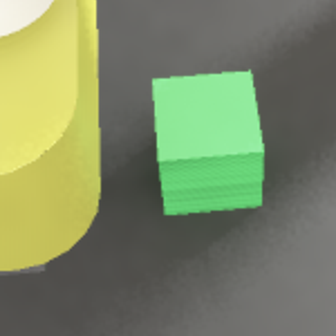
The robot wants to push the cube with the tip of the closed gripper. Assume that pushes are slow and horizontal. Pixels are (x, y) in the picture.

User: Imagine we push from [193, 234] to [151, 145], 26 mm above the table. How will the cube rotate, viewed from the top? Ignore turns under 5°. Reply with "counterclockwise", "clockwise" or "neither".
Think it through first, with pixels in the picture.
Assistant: In the picture, it goes mostly up.
The center of mass is at [207, 143]. Projected to the push's height, it's at [207, 133].
The push's line passes left of the center of mass.
Pushing up, left of the center of mass, turns it clockwise.
Answer: clockwise
